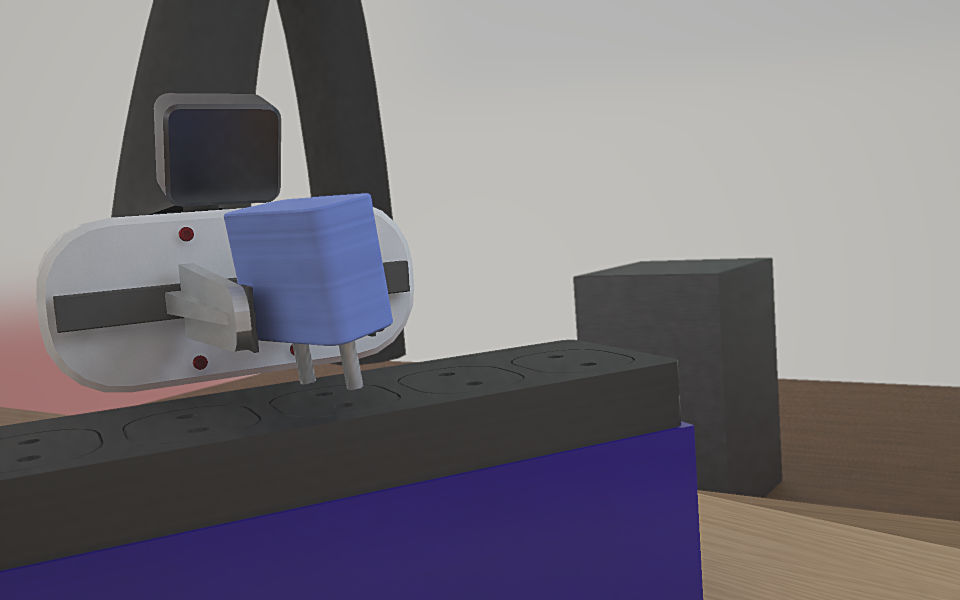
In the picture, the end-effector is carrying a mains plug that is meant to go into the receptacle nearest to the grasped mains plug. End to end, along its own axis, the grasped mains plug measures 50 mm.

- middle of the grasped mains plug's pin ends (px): [331, 385]
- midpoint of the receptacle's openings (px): [334, 399]
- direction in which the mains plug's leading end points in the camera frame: [0.15, 0.96, 0.22]
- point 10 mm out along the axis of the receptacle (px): [330, 363]
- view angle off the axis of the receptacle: 79°
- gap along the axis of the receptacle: 3.3 mm
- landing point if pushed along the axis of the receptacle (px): [332, 397]
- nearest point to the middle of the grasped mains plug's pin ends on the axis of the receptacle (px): [333, 387]

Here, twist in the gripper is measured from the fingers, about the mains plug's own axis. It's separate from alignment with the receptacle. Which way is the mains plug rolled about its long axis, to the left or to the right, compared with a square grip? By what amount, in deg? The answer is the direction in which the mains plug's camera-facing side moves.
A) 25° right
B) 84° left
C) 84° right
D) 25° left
A

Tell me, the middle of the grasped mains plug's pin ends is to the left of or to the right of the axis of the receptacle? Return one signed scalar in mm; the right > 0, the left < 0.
-0.4

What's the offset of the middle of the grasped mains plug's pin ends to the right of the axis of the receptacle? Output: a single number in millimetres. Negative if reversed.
-0.4

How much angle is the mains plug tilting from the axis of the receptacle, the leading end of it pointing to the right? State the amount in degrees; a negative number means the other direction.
5

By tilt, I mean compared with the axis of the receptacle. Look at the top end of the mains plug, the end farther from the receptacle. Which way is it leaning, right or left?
Left

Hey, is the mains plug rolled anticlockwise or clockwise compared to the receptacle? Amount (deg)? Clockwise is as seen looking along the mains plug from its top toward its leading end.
25° anticlockwise

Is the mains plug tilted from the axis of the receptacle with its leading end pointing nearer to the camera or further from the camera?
further

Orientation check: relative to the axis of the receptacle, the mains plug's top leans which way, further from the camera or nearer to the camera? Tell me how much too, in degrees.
6° nearer
